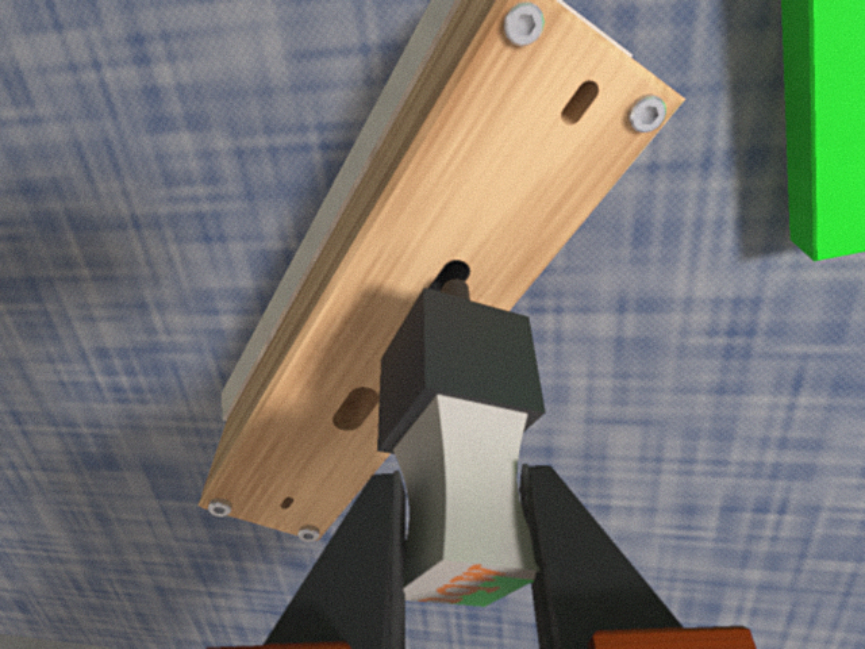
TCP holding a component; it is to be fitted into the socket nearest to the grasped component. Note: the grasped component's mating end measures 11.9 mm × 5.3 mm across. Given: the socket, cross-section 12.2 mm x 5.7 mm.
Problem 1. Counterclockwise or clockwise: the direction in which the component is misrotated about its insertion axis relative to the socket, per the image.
counterclockwise
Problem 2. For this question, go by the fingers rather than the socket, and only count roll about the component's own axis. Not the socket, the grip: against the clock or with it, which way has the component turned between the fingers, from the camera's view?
with
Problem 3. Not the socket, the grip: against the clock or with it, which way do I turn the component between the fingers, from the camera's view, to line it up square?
against
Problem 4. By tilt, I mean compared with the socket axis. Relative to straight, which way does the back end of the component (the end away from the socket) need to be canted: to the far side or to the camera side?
Camera side
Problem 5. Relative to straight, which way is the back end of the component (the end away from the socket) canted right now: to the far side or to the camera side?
Far side
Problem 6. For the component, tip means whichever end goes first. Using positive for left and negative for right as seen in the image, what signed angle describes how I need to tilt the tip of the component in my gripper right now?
3°
